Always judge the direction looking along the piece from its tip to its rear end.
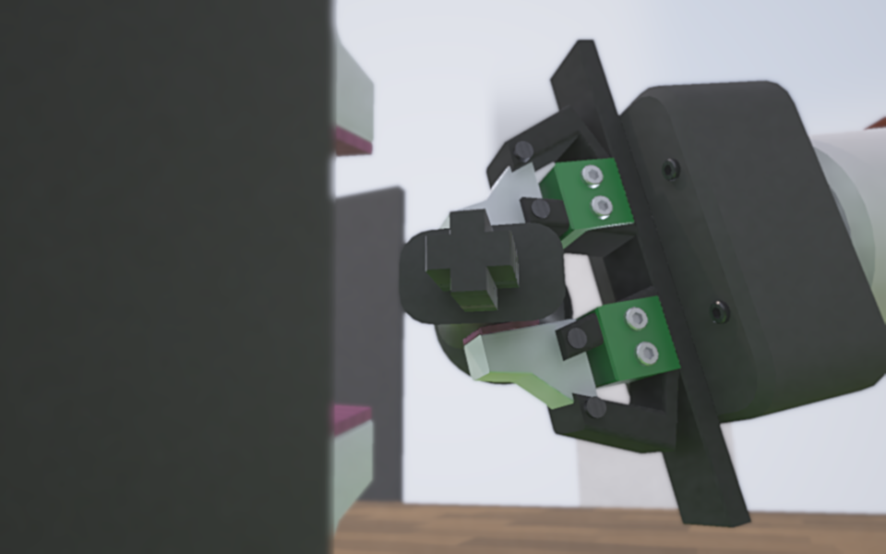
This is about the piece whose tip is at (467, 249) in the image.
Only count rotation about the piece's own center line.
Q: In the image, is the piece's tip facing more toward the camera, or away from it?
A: Toward
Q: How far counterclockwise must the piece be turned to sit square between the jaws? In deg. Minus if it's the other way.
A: 12
